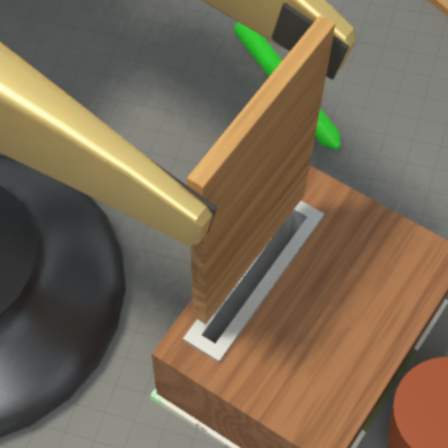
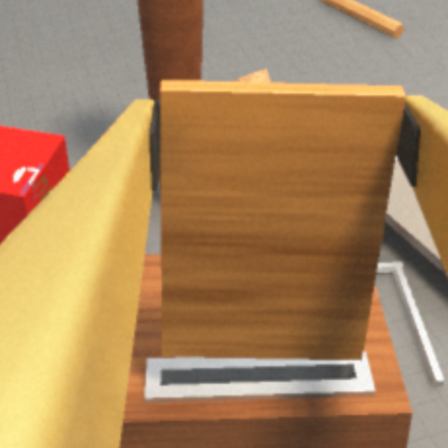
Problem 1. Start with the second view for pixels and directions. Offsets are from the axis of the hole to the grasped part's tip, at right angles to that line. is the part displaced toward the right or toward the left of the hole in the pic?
toward the right

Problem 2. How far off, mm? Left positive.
-0.7 mm

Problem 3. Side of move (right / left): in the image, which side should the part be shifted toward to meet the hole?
Left

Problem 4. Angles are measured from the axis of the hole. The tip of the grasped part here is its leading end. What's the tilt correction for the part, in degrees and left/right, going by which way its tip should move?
2° right

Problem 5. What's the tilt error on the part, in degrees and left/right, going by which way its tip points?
2° left

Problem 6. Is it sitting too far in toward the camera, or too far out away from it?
Too far in toward the camera

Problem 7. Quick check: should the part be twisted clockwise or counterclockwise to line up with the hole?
counterclockwise
